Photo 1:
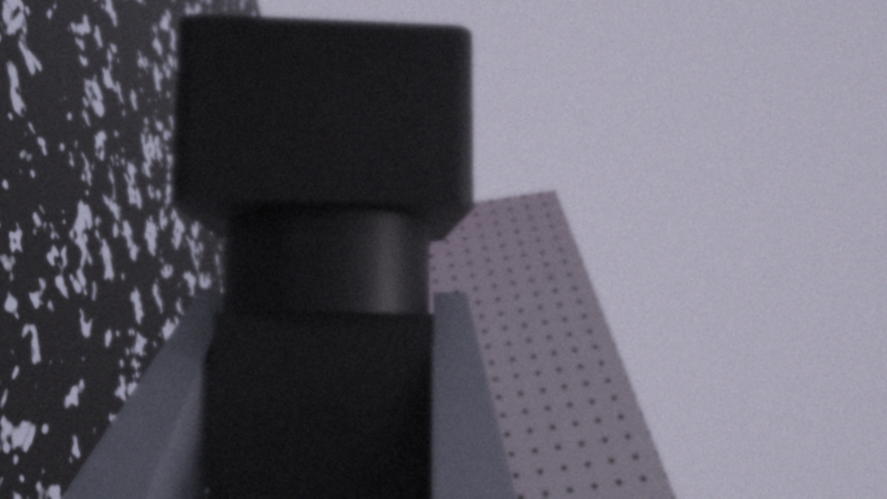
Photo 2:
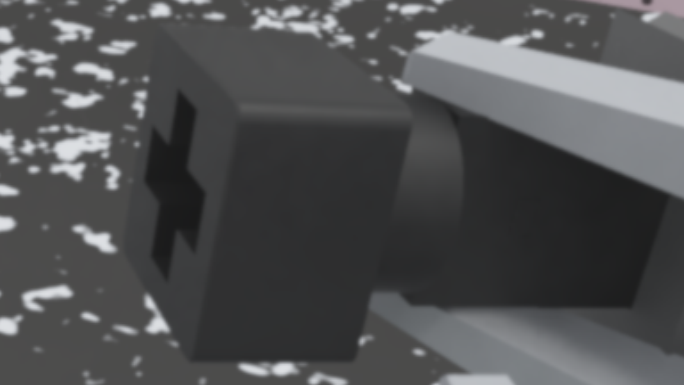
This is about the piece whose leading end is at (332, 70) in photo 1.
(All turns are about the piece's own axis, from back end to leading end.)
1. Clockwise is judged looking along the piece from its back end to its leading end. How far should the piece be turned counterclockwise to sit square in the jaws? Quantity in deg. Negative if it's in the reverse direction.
6.1

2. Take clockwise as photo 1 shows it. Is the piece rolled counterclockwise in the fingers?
No
